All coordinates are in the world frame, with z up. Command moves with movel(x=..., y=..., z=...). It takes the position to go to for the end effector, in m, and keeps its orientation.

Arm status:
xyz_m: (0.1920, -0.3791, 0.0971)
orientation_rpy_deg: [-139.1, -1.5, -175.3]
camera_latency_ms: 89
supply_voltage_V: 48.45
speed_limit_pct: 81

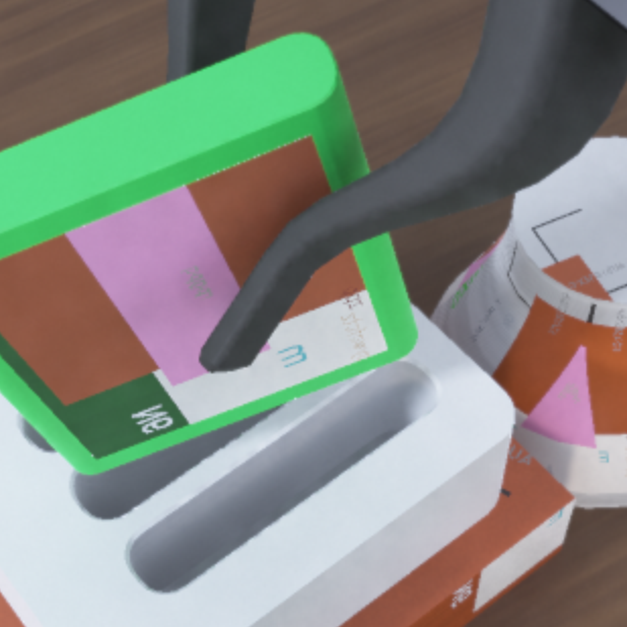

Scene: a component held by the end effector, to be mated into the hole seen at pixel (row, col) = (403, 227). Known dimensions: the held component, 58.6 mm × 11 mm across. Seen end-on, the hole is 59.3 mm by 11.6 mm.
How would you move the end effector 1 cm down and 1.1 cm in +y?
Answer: movel(x=0.1920, y=-0.3681, z=0.0871)
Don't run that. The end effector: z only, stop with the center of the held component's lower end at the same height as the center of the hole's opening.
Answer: movel(x=0.1920, y=-0.3791, z=0.0834)
